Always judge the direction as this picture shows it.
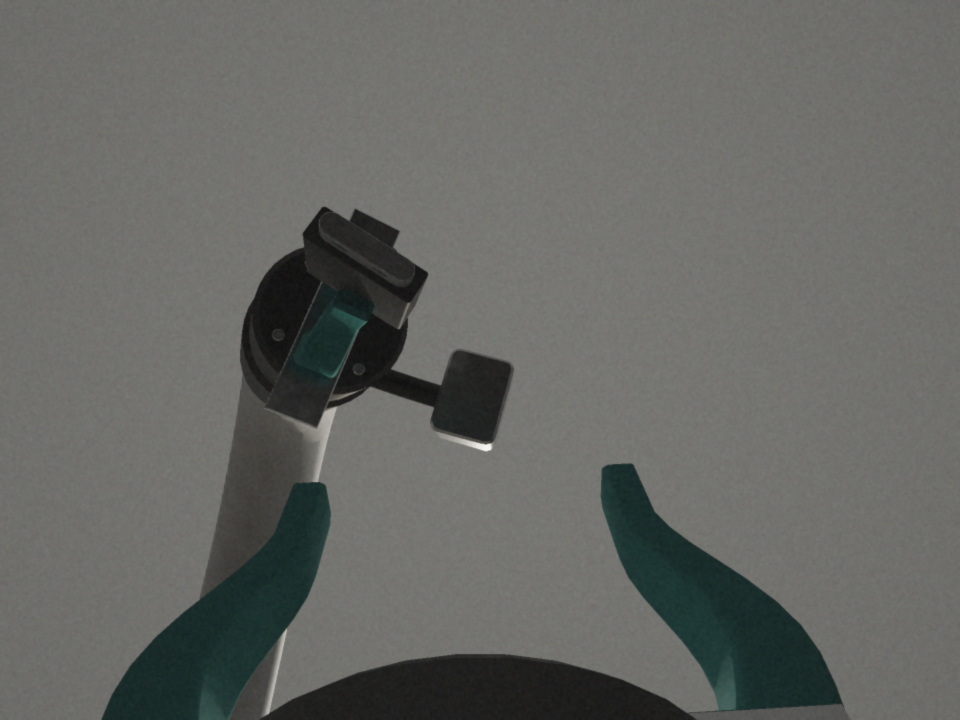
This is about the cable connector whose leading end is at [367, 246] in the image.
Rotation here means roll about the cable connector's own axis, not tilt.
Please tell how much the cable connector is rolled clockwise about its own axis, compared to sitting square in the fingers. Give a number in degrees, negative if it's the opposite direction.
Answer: 11

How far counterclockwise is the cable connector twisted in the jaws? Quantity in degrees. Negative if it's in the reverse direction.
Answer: -11
